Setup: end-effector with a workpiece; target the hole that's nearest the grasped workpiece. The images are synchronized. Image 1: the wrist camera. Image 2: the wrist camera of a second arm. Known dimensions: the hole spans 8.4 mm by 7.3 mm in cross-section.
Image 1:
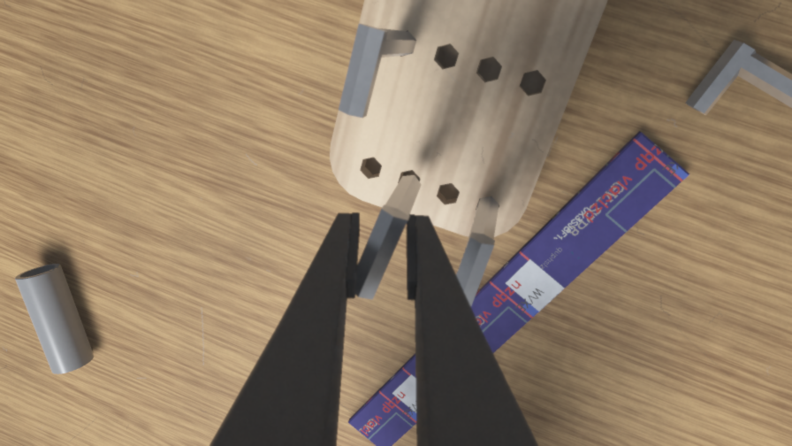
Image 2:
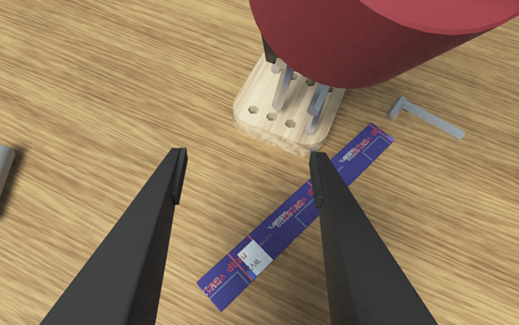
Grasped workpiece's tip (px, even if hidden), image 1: [409, 185]
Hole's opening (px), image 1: [409, 180]
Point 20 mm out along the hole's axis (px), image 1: [396, 195]
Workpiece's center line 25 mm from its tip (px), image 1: [401, 202]
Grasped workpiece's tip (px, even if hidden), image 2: [276, 106]
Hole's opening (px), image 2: [271, 116]
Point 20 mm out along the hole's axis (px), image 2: [274, 98]
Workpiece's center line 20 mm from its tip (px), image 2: [283, 85]
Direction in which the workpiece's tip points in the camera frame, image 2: [-0.16, 0.55, 0.82]
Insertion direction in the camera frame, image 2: [-0.05, 0.52, 0.85]
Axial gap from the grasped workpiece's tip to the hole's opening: 10.8 mm
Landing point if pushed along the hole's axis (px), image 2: [275, 115]
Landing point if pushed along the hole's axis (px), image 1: [415, 178]
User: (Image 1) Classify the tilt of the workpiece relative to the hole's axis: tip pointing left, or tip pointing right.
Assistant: Left
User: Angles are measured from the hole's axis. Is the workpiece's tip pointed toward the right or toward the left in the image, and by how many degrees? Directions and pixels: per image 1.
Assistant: Toward the left, 5.8°
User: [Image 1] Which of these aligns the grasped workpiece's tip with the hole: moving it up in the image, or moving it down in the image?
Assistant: Down
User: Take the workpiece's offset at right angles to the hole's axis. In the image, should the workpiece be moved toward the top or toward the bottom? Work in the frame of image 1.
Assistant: Bottom
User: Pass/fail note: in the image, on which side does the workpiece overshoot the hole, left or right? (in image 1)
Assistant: Right
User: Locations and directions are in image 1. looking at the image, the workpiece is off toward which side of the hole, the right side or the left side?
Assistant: the right side
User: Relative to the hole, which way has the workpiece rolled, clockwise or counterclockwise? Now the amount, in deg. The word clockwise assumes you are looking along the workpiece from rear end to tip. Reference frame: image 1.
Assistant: 6.3 degrees clockwise
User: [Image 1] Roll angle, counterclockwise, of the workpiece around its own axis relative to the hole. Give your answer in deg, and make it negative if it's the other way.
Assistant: -6.3
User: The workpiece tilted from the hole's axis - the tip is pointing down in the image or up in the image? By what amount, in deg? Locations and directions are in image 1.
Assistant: 3.3 degrees down
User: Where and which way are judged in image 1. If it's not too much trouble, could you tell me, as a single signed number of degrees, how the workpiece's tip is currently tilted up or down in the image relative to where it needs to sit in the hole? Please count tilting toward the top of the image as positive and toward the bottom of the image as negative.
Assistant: -3.3°
